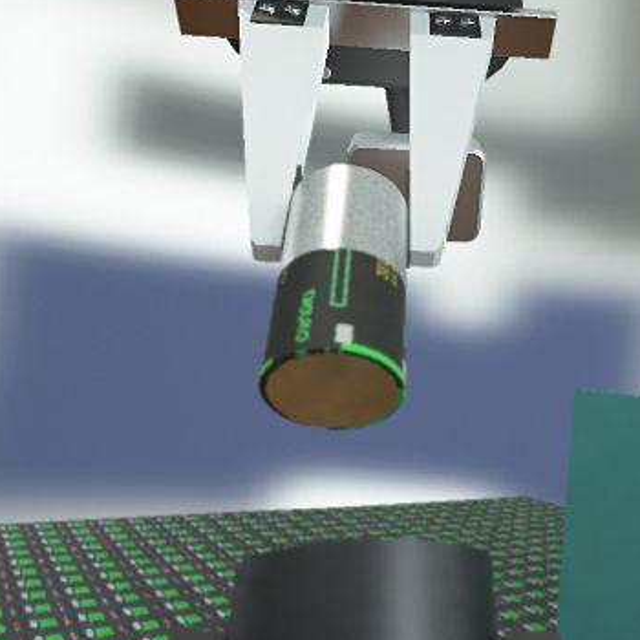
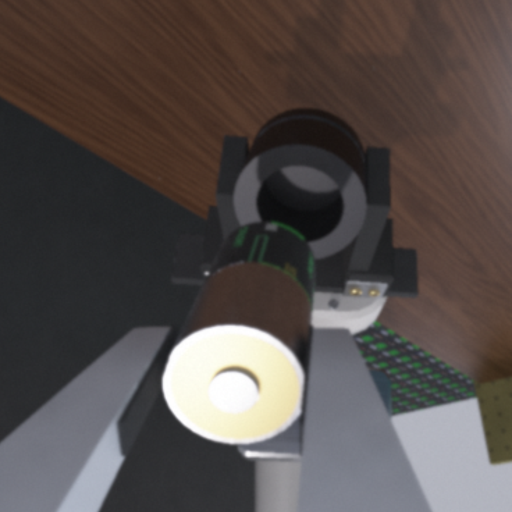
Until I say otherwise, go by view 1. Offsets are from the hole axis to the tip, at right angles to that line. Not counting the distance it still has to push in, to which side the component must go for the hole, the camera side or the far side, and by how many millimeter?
To the far side, 1 mm.

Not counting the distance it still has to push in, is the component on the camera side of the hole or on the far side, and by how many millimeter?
On the camera side, 1 mm.

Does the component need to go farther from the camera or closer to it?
Farther from the camera, by 1 mm.

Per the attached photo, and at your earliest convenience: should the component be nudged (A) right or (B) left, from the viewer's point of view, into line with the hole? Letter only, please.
A

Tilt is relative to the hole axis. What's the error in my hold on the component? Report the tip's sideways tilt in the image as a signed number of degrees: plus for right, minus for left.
-2°

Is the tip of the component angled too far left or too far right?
Too far left

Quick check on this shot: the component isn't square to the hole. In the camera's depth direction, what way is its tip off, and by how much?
Toward the camera, 10°
